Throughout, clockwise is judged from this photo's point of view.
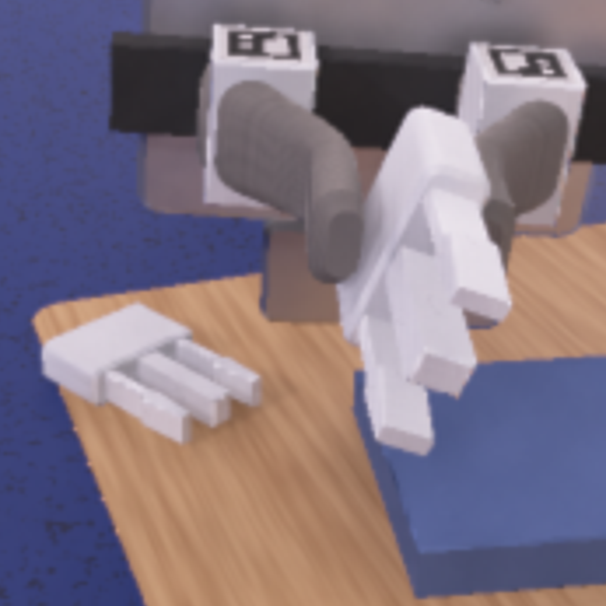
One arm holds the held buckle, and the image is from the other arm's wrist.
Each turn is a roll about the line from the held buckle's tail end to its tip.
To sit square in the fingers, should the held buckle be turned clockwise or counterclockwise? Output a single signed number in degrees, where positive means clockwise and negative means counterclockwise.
-17

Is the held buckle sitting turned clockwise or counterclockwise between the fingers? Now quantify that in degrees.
Clockwise, 17 degrees
